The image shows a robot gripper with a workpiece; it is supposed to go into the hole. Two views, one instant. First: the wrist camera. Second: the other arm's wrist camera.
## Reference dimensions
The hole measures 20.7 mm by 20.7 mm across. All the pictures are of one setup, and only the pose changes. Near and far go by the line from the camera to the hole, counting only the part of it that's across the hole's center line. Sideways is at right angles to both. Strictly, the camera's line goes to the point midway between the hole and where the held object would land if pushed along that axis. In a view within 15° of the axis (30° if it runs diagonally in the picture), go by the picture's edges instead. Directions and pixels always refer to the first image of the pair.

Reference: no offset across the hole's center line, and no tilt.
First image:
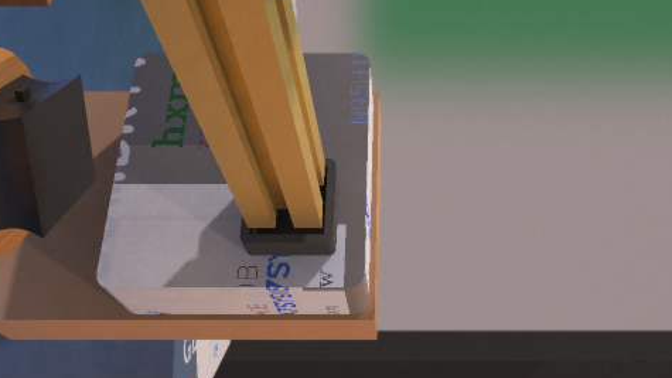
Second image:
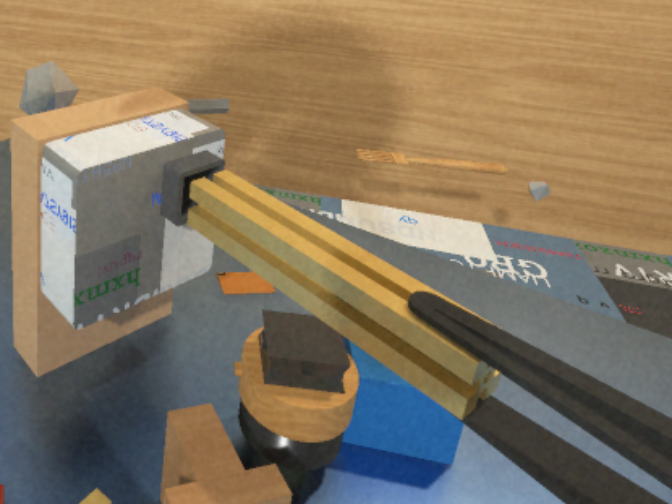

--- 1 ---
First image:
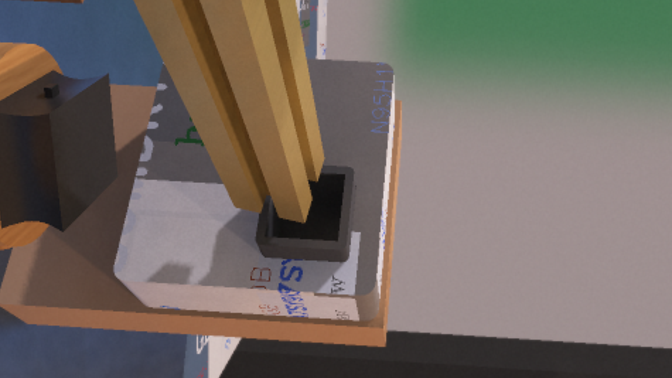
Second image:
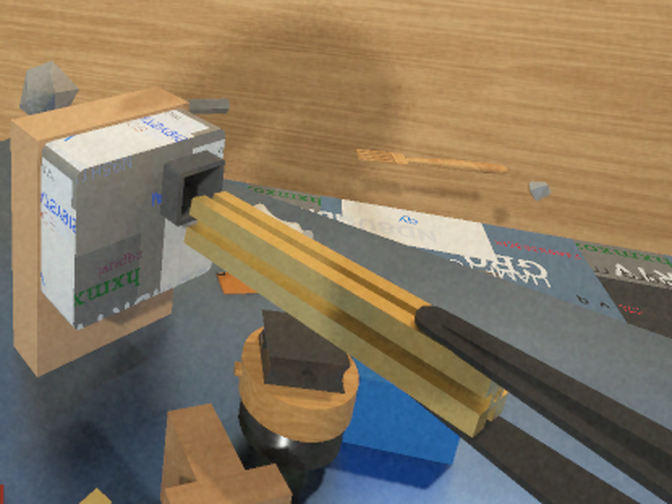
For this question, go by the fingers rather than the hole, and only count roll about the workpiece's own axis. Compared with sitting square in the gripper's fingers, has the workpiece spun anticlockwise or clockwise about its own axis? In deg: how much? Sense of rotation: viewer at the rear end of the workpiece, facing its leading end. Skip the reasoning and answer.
clockwise, 13 deg
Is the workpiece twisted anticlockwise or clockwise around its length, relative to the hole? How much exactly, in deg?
clockwise, 9 deg
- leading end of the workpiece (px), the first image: [280, 182]
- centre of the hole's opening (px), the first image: [305, 204]
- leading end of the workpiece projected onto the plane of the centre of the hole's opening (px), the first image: [283, 192]
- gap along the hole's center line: 7.1 mm
